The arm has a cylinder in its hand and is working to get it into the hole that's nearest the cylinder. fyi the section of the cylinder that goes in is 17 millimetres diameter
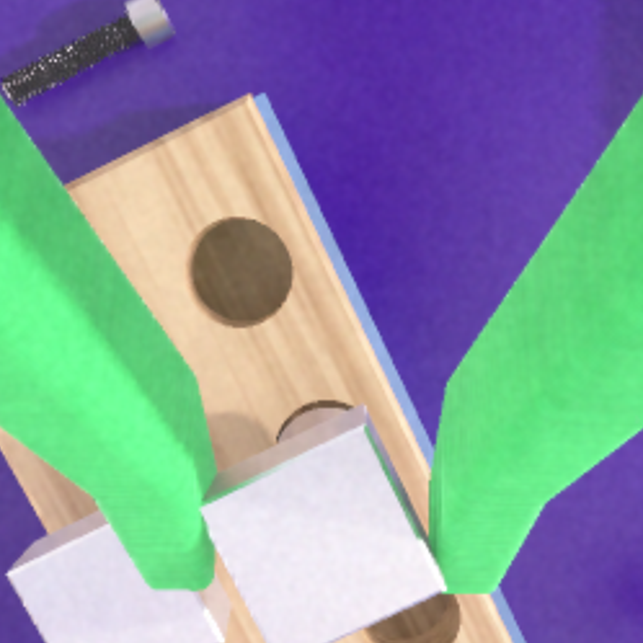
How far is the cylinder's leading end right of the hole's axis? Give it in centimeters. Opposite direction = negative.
0.00

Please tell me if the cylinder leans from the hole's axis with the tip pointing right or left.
right

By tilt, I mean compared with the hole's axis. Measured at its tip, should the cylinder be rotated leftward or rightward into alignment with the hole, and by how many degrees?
Leftward, 2°

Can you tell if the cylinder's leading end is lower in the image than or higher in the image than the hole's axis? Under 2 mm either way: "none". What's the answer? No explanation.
none
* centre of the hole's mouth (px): [327, 452]
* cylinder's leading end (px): [328, 461]
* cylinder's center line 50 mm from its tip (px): [322, 538]
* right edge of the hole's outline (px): [379, 451]
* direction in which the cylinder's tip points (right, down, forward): [-0.03, -0.21, 0.98]
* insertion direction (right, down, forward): [-0.06, -0.21, 0.98]
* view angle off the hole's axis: 10°
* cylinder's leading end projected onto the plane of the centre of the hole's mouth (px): [327, 452]
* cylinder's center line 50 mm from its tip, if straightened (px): [337, 538]
